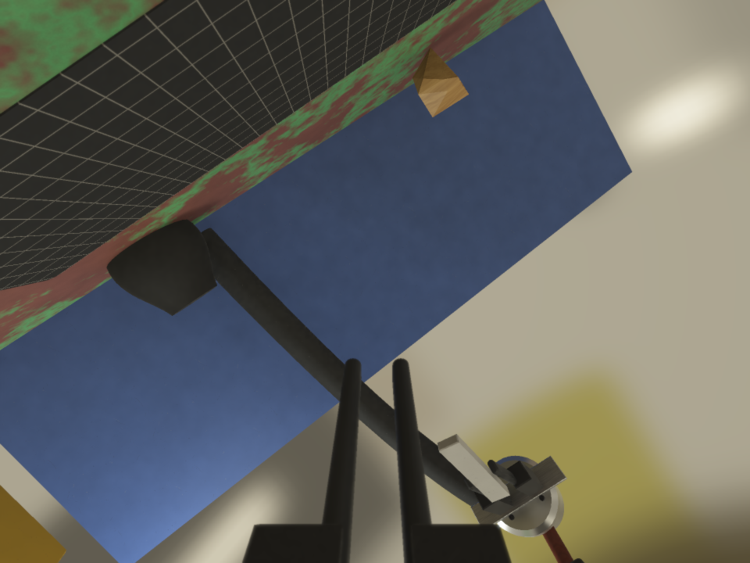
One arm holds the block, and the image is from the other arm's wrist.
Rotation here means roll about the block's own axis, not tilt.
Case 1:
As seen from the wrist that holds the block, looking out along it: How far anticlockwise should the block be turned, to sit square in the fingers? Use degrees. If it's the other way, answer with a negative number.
-10
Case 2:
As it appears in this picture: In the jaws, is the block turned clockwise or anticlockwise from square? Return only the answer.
Clockwise
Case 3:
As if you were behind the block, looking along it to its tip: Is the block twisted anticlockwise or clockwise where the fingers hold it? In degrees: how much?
Anticlockwise, 10 deg
